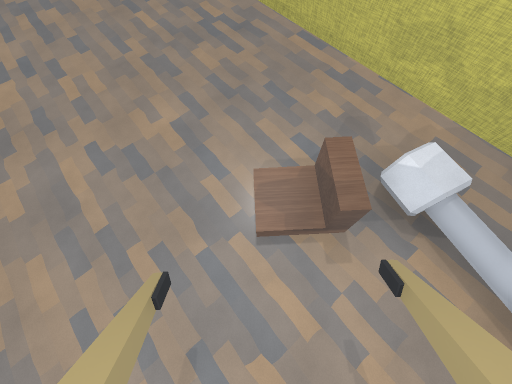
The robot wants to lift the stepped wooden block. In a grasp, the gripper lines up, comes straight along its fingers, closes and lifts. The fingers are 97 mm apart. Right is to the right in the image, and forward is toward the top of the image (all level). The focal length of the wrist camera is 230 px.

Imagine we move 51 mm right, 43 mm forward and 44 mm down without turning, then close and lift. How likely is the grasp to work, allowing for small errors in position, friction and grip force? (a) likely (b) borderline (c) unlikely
a

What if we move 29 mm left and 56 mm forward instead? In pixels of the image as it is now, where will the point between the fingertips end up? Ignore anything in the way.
(219, 167)

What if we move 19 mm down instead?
(272, 275)
